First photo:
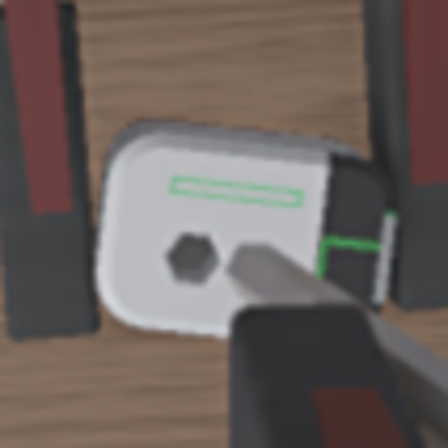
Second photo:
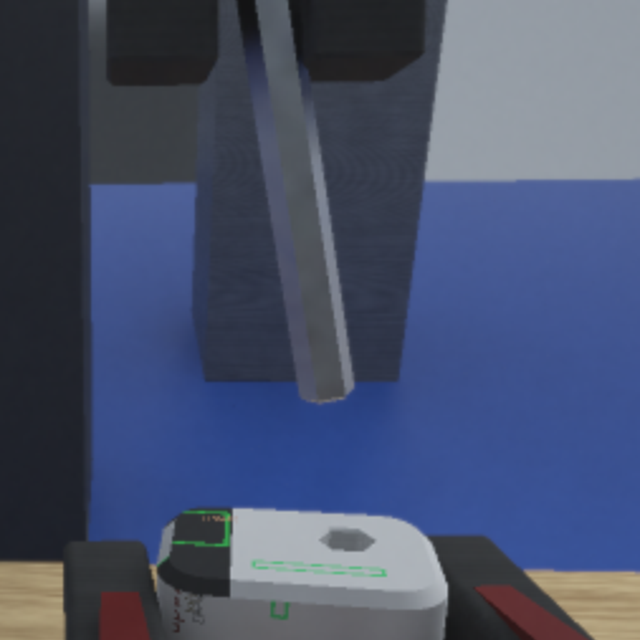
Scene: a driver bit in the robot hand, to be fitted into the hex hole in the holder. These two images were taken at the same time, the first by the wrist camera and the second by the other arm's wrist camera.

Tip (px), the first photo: (251, 268)
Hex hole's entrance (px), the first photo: (194, 258)
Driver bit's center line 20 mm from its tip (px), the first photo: (324, 321)
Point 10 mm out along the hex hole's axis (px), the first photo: (203, 278)
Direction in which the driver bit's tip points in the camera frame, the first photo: [-0.21, -0.10, 0.97]
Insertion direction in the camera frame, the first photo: [-0.01, -0.08, 1.00]
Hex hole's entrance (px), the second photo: (345, 539)
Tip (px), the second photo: (327, 395)
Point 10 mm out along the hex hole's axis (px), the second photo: (351, 461)
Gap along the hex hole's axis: 19.1 mm
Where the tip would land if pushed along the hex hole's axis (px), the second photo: (317, 550)
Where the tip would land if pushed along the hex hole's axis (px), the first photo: (229, 231)

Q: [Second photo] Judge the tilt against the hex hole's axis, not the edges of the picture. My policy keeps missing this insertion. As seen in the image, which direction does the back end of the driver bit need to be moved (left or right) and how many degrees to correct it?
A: Right, 11 degrees

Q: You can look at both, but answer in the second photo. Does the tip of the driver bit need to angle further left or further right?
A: Further left

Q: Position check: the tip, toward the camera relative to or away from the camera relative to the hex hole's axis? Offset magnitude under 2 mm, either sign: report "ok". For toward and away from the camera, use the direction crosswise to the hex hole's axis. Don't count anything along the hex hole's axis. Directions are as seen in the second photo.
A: Toward

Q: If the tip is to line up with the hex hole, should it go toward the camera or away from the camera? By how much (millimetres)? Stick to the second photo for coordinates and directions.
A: 3.8 mm away

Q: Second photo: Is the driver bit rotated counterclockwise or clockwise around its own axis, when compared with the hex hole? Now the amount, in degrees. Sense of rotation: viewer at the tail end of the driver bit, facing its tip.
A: 8 degrees counterclockwise

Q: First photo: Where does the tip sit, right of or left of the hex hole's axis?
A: Right

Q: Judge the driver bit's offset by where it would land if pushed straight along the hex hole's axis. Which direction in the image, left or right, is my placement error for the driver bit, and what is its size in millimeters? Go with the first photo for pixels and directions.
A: Right, 3.9 mm
